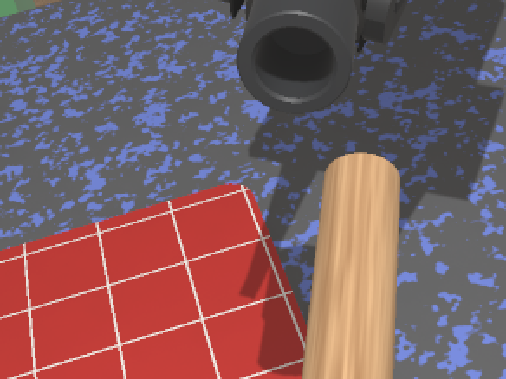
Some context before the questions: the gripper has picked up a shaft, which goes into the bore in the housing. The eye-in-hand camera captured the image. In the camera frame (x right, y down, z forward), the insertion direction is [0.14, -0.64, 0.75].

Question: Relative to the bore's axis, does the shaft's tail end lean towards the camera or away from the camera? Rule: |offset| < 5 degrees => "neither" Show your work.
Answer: Leading end at [362, 172]
30 mm back along its center line: [353, 294]
If it were straight, that would be at [353, 274]
The difference has a component of 21.1 px away from the camera
At about 4.11 px/mm, that's 21.1 / 4.11 = 5.1 mm
Its tail end leans asin(5.1 / 30) = 10° that way, so its leading end points towards the camera
Answer: Away
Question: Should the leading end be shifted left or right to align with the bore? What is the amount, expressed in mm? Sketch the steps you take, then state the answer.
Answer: Leading end at [362, 172], bore at [293, 65]
Gap along the axis ≈ 12.0 mm
Pushed straight in, it lands at [365, 139]
Its miss has a component of 81.6 px right
Scale that way ≈ 4.87 px/mm
Offset = 81.6 / 4.87 = 16.8 mm
Answer: Left, 16.8 mm
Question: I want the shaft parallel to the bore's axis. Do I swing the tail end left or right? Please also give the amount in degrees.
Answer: Left, 1 degree
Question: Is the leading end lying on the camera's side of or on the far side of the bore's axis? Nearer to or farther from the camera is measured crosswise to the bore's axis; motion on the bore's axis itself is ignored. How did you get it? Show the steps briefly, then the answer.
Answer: Leading end at [362, 172], bore at [293, 65]
Gap along the axis ≈ 12.0 mm
Pushed straight in, it lands at [365, 139]
Its miss has a component of 62.8 px away from the camera
Scale that way ≈ 4.17 px/mm
Offset = 62.8 / 4.17 = 15.1 mm
Answer: Far side
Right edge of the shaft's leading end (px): [390, 176]
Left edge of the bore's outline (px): [254, 60]
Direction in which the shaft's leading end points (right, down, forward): [0.12, -0.77, 0.63]
